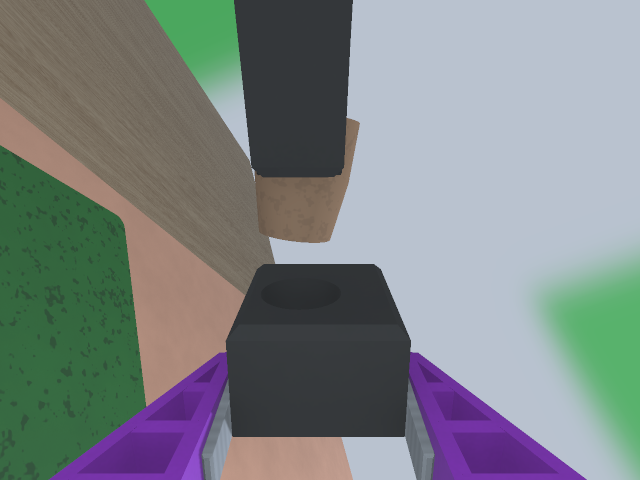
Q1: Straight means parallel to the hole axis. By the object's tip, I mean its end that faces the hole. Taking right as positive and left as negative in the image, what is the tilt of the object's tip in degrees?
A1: -8°
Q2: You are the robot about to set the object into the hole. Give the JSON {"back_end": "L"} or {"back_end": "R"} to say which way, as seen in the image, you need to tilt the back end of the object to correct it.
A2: {"back_end": "L"}
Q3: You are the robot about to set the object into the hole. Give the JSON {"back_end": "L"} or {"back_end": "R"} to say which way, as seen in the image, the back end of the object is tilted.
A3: {"back_end": "R"}
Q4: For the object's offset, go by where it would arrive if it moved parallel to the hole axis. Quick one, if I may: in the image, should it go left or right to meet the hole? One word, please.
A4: right
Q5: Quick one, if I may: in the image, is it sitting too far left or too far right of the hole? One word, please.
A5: left
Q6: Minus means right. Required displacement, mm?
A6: -1.2 mm
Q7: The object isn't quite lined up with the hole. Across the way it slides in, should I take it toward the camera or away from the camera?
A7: away
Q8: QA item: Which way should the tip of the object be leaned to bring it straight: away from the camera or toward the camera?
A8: The tip should be leaned 5° away from the camera.
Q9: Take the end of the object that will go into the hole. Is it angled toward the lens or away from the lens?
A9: Toward the lens
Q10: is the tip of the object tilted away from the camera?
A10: no
